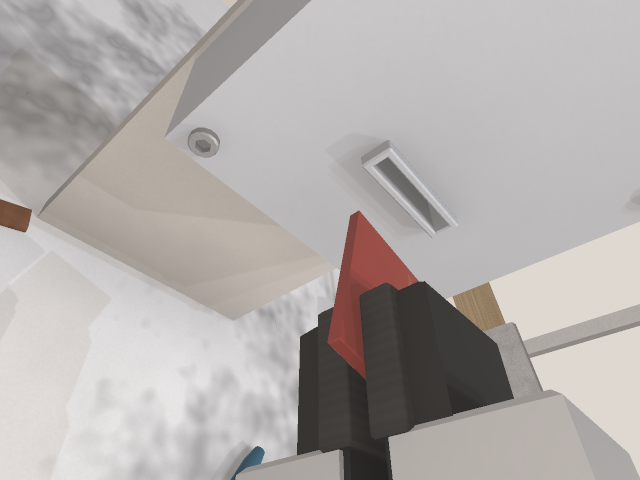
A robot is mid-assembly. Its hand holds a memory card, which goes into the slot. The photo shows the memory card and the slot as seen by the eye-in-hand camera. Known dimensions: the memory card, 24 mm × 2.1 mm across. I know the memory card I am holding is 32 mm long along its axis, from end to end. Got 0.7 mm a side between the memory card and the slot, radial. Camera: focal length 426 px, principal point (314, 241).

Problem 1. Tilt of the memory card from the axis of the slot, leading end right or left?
Right

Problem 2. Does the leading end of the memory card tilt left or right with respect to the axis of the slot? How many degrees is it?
Right, 5°

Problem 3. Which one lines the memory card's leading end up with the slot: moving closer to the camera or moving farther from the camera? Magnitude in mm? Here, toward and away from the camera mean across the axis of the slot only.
Closer, 1 mm
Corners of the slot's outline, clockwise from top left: (373, 167), (387, 158), (449, 226), (435, 233)
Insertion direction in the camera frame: [0.00, -0.75, 0.66]

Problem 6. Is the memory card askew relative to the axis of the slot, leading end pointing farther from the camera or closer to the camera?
Farther

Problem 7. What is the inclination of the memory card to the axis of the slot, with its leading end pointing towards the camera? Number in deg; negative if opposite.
-16
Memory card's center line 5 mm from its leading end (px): (391, 271)
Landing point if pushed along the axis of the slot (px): (384, 206)
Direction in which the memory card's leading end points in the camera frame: [0.16, -0.56, 0.81]
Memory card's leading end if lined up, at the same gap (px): (424, 248)
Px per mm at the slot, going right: 4.8
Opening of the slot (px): (413, 199)
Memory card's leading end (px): (391, 255)
